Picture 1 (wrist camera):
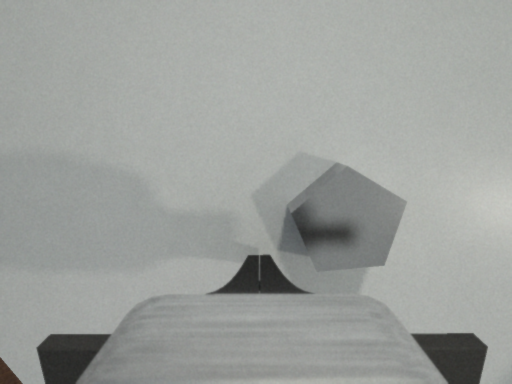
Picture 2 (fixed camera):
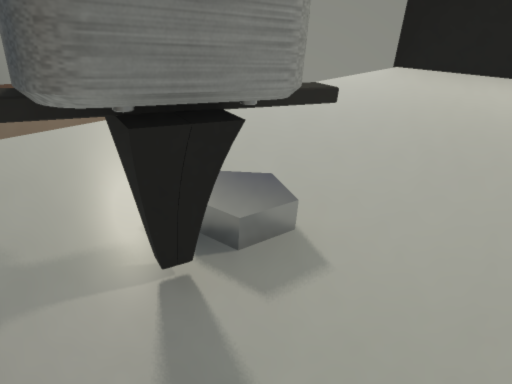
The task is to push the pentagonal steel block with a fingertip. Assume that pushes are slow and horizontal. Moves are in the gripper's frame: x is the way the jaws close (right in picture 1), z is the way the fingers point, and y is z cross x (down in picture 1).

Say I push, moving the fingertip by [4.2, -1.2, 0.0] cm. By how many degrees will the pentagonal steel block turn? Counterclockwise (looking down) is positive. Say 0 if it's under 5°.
31

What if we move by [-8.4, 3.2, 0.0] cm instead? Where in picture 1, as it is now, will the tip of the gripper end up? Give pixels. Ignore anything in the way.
[112, 313]

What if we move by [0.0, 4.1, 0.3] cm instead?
[259, 322]
